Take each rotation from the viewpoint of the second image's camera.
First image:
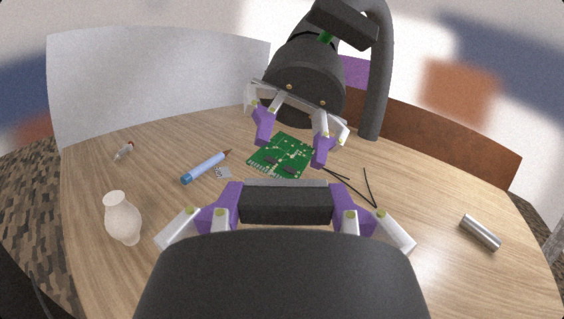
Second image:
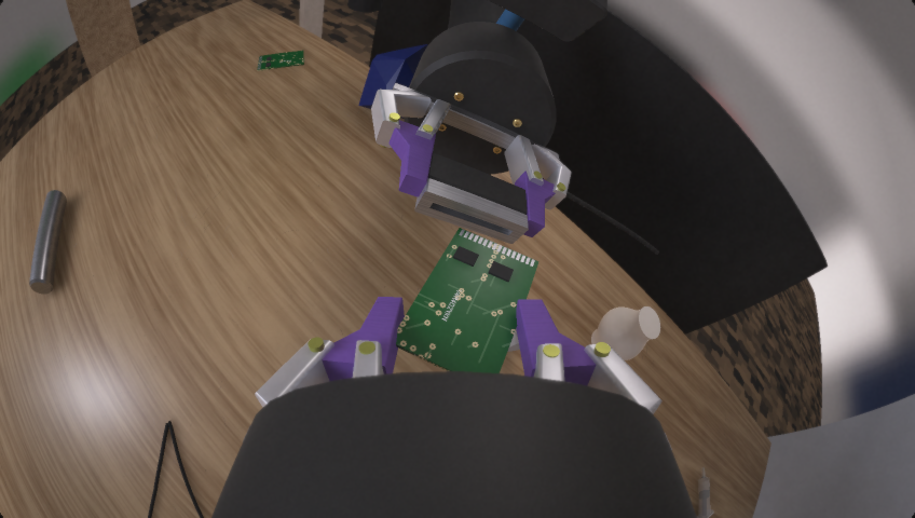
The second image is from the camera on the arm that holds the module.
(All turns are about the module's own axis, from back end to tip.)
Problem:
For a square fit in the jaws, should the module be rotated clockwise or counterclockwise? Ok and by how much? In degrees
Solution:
Counterclockwise, 9.3°
